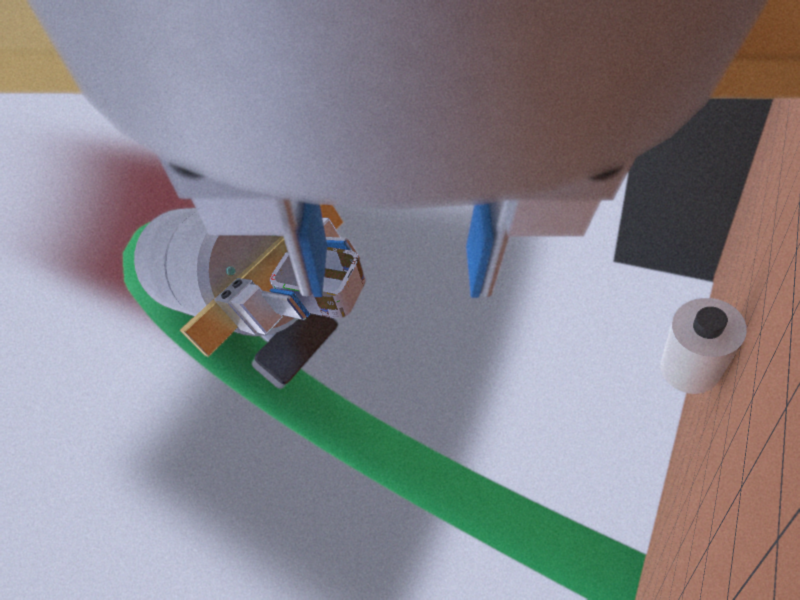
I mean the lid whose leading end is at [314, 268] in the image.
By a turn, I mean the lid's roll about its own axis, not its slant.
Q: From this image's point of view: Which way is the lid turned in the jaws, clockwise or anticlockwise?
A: Anticlockwise

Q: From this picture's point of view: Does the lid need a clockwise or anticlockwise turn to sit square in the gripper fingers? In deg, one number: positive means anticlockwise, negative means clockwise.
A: -15

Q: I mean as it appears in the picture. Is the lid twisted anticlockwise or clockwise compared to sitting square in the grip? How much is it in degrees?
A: Anticlockwise, 15°
